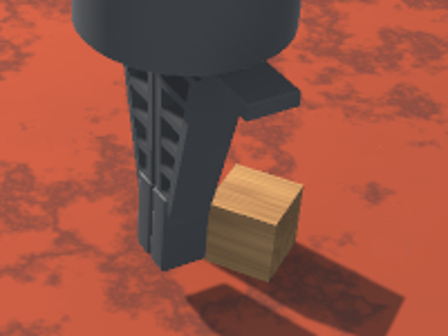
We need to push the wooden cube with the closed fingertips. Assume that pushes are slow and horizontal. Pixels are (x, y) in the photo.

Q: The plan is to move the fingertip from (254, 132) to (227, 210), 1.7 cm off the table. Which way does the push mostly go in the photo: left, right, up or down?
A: down

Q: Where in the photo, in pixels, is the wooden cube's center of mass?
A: (252, 222)

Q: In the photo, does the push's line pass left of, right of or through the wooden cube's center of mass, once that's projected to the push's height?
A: Left of it

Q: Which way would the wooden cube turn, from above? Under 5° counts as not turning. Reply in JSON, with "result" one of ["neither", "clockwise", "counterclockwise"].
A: {"result": "counterclockwise"}
